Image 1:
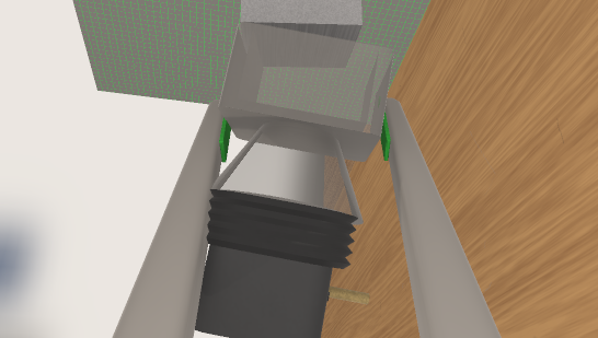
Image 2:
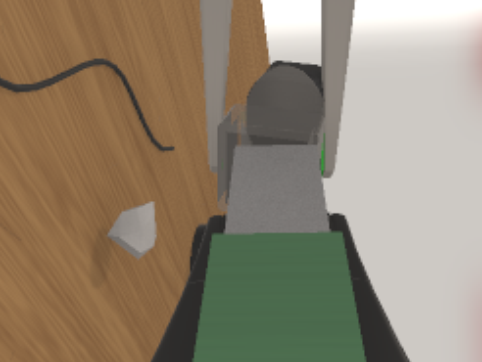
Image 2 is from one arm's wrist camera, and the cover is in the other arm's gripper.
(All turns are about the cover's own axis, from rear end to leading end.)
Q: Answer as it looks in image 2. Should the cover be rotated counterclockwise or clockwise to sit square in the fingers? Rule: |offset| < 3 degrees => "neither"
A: neither
